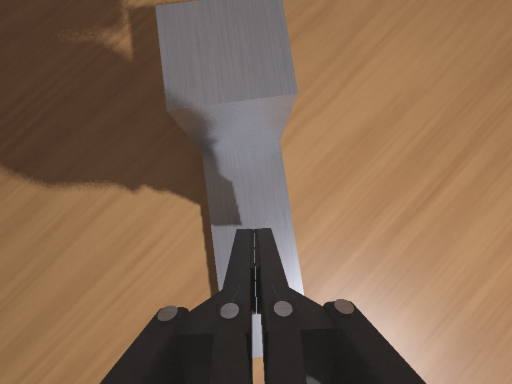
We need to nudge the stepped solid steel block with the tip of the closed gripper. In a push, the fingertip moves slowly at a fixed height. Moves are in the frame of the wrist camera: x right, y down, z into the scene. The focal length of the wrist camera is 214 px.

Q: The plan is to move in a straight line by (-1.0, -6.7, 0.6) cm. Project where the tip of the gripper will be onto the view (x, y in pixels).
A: (235, 111)

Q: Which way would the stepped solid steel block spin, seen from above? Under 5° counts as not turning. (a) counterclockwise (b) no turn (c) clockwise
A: b

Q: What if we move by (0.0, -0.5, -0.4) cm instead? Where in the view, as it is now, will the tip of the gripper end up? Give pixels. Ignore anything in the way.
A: (254, 239)

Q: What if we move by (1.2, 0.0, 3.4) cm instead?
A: (273, 234)

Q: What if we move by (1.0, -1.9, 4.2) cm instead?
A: (269, 202)

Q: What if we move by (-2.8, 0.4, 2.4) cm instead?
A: (206, 244)

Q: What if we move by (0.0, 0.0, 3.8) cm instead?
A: (254, 232)
